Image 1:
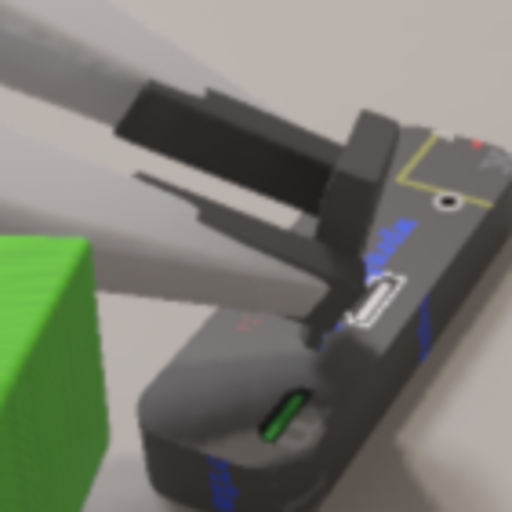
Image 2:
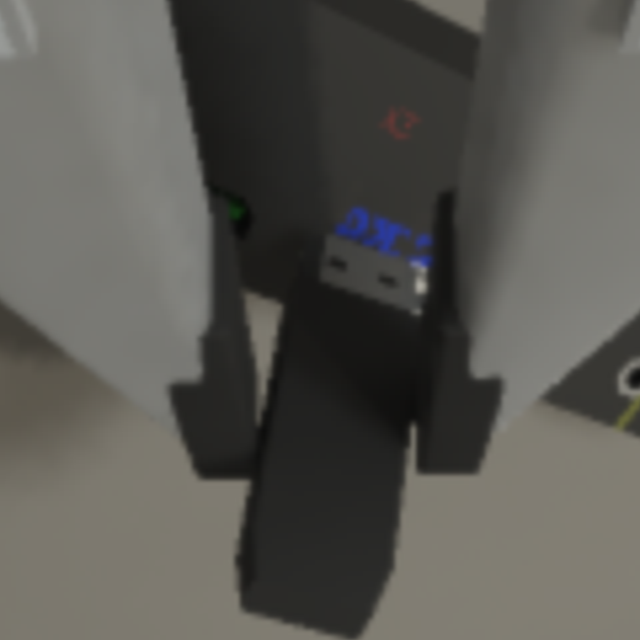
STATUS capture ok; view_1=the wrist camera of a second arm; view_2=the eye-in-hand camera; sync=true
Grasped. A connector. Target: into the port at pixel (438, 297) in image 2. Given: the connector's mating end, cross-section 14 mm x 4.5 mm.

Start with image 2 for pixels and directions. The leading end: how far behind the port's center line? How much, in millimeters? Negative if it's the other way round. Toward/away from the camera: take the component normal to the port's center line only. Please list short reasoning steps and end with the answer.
Image 2: leading end at (361, 259), port at (438, 297)
Image 1: leading end at (318, 317), port at (372, 298)
Let g be the gap along the axis, d the offset away from image 2's camera, and s the offset to the right in image 2
s ≈ -7.5 mm
In image 2 it looks -7.5 mm out along the axis: 0.58 g + 0.81 d + 0.03 s = -7.5
In image 1 it looks -9.7 mm across the axis (right is positive): 0.95 d - 0.31 s = -9.7
Solving: g = 5.1 mm, d = -12.7 mm
Final answer: -12.7

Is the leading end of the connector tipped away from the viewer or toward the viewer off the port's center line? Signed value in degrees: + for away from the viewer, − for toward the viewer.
-6

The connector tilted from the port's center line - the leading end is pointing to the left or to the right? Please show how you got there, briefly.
Leading end at (361, 259)
30 mm back along its center line: (330, 460)
If it were straight, that would be at (411, 417)
The difference has a component of 92.6 px to the left
At about 9.17 px/mm, that's 92.6 / 9.17 = 10.1 mm
Its back end leans asin(10.1 / 30) = 20° that way, so its leading end points to the right
Final answer: right

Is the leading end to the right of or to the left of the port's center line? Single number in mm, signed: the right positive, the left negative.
-7.5

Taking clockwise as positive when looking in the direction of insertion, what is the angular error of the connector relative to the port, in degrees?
-11°

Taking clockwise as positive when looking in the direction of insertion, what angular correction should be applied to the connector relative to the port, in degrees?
11°
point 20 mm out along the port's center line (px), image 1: (369, 212)
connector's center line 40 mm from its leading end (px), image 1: (357, 183)
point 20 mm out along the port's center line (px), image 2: (473, 393)
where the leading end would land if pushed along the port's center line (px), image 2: (353, 234)
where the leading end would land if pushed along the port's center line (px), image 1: (320, 340)
